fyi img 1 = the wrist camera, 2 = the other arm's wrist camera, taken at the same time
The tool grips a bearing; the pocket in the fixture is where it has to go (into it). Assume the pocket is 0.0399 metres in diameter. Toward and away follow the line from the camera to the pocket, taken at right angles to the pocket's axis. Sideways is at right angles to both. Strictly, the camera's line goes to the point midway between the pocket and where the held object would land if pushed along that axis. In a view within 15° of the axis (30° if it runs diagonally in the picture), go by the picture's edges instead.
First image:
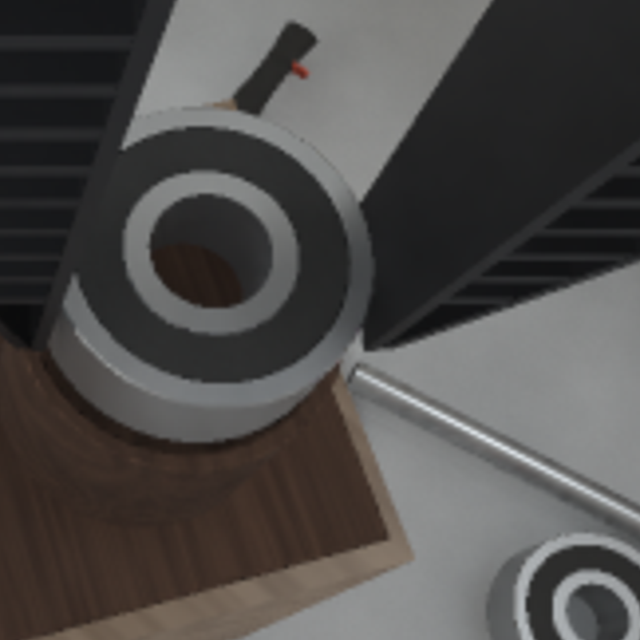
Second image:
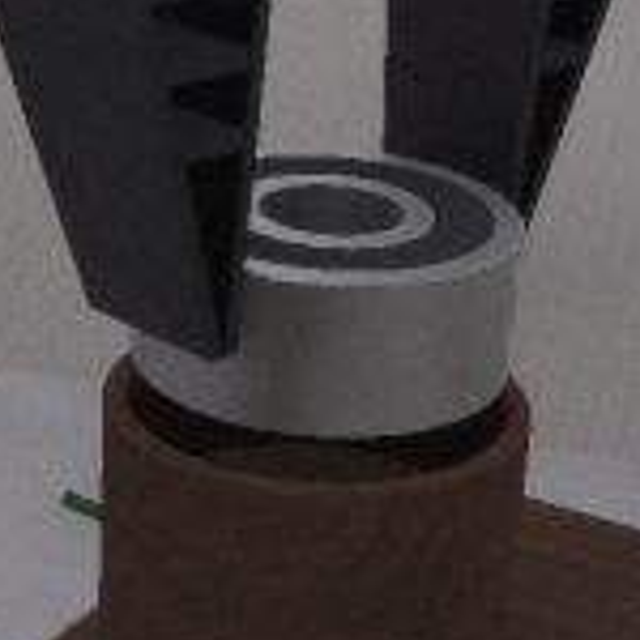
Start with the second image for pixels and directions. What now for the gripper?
It's lined up and straight, so guide it straight in.
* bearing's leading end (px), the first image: (186, 296)
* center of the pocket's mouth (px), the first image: (180, 307)
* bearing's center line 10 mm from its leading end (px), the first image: (201, 268)
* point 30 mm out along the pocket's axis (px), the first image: (227, 220)
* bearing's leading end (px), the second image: (320, 352)
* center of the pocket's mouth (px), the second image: (318, 393)
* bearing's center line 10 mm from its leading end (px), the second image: (327, 263)
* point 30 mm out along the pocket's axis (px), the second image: (336, 120)
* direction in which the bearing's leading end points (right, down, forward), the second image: [-0.08, 0.91, 0.40]
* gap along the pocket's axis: 4.7 mm
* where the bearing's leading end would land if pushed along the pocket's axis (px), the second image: (318, 392)
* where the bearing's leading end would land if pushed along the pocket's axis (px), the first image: (179, 307)

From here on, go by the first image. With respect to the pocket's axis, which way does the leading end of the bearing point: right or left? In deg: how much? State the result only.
0°
